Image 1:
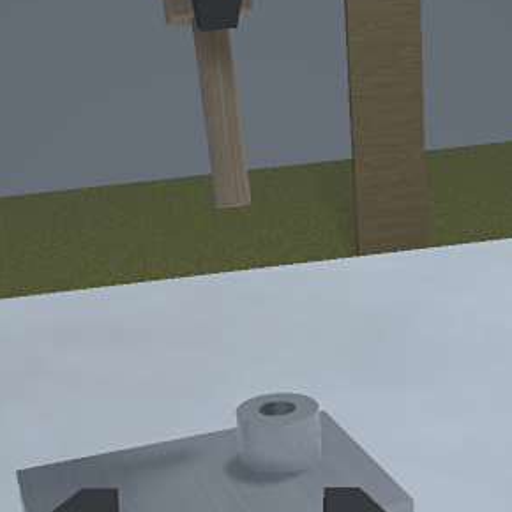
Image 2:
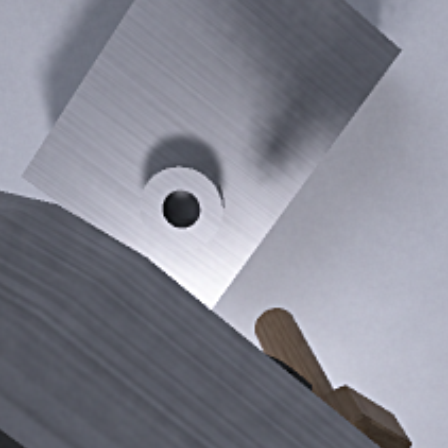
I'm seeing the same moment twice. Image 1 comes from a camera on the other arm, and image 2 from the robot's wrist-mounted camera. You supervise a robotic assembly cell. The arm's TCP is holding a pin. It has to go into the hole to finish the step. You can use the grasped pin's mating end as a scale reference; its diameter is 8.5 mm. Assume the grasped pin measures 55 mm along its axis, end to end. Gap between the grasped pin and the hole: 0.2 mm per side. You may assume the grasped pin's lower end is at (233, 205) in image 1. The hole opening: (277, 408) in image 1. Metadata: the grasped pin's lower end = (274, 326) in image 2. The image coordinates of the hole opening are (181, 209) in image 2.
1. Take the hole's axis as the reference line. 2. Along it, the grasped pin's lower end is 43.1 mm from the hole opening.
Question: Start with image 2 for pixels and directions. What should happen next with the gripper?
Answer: Tilt the pin's back end 11° left and 10° up in the image, pivoting on its leading end. Move the pin 20.2 mm left and 16.9 mm up in the image. Then guide it straight in.
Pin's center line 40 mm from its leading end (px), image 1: (211, 36)
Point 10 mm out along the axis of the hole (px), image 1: (274, 368)
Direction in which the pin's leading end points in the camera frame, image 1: [0.13, 0.99, 0.10]
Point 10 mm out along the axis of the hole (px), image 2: (178, 216)
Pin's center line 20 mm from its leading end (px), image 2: (298, 372)
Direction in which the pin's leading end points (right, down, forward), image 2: [-0.28, -0.53, 0.80]
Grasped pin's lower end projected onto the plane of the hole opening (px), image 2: (269, 278)
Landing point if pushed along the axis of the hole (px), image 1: (248, 372)
